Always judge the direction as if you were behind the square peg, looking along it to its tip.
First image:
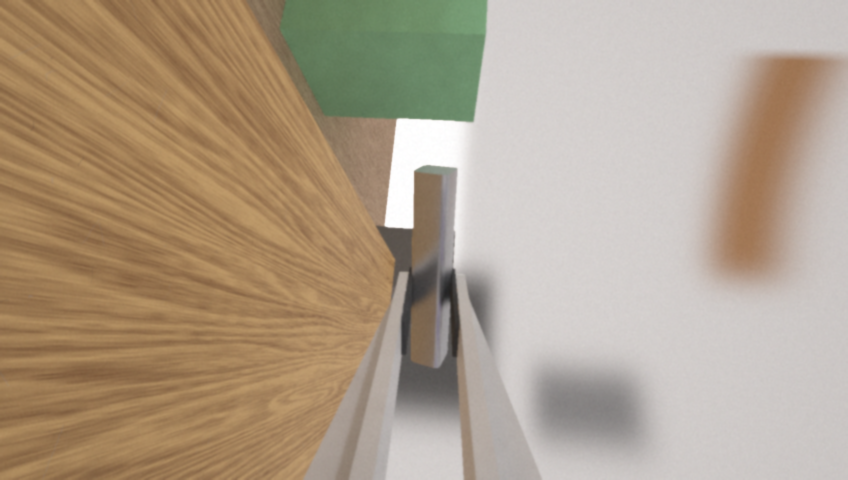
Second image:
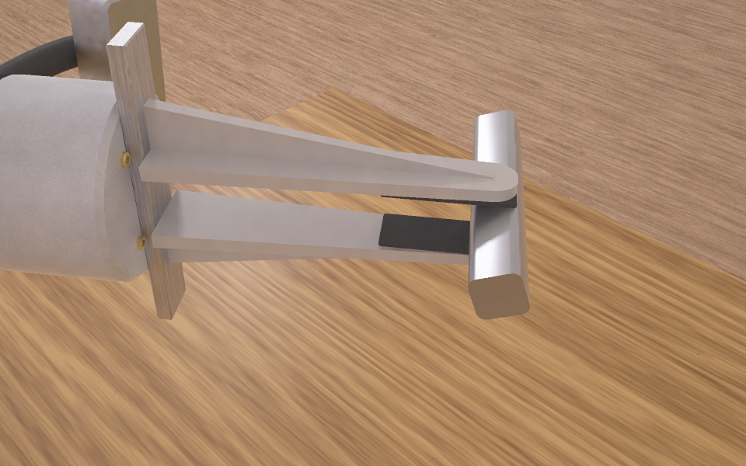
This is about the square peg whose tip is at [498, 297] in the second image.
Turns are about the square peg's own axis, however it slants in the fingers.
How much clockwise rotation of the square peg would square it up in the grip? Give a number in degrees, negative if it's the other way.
-20
